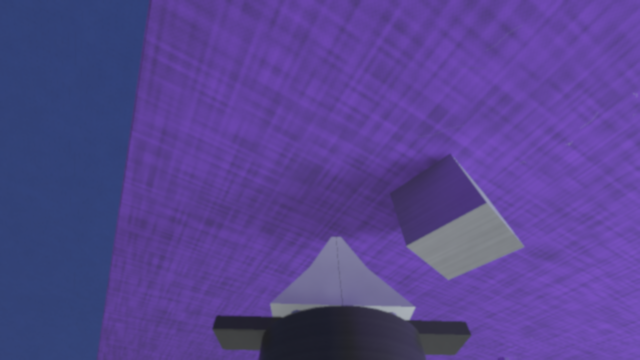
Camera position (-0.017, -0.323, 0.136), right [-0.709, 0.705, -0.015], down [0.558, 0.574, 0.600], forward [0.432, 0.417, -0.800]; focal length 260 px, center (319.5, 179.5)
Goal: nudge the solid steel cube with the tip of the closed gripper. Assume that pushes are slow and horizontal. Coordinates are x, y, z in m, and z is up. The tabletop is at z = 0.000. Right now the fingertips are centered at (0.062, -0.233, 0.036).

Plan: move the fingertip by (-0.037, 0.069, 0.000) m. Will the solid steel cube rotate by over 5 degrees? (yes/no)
yes

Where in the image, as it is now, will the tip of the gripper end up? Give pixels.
(453, 265)

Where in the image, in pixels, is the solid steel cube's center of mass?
(449, 216)

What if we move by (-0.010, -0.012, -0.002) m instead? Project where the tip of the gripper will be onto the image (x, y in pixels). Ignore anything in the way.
(333, 219)

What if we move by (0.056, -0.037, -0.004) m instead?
(229, 248)

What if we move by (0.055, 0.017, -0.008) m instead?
(295, 277)

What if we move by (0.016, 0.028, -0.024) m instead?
(345, 242)

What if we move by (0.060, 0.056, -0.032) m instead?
(327, 274)

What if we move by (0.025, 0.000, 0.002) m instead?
(305, 262)
